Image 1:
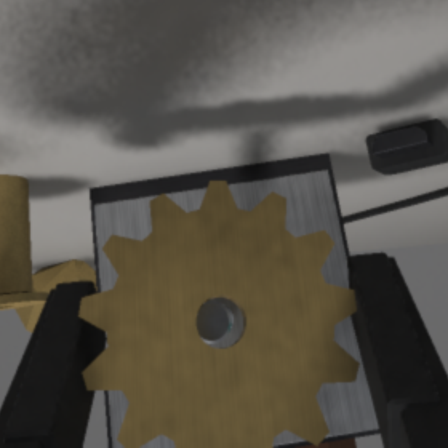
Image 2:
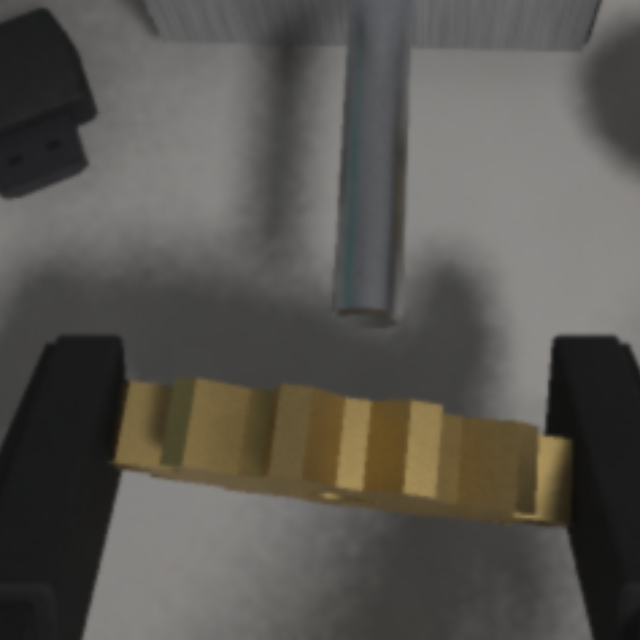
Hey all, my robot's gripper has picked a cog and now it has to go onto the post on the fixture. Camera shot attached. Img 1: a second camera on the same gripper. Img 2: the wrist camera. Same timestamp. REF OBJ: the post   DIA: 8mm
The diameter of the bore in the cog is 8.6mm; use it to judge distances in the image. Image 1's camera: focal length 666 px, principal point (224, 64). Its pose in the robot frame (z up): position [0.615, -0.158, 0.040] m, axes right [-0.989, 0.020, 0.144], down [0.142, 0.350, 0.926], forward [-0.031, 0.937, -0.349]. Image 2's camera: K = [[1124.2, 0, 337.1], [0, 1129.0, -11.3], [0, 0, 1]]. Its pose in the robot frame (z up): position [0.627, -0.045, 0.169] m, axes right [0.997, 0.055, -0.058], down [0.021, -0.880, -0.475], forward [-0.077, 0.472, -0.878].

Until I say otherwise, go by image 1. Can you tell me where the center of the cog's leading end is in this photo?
(219, 322)
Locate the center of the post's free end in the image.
(211, 321)
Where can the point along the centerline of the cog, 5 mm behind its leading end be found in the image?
(220, 321)
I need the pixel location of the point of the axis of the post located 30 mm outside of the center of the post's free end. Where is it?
(204, 324)
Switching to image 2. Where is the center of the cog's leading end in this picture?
(345, 420)
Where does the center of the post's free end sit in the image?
(367, 321)
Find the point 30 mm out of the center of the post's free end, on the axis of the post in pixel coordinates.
(354, 631)
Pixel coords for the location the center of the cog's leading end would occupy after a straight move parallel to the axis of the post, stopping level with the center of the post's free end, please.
(350, 320)
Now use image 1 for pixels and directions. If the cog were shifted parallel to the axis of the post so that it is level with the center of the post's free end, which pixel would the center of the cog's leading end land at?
(221, 321)
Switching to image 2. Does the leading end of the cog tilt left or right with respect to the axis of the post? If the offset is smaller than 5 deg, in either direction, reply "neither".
neither
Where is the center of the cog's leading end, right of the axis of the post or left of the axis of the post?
left
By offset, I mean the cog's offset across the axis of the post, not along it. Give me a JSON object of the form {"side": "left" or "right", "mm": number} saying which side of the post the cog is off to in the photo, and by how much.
{"side": "left", "mm": 2}
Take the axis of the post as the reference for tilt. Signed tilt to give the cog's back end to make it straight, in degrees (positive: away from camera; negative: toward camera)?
-2°
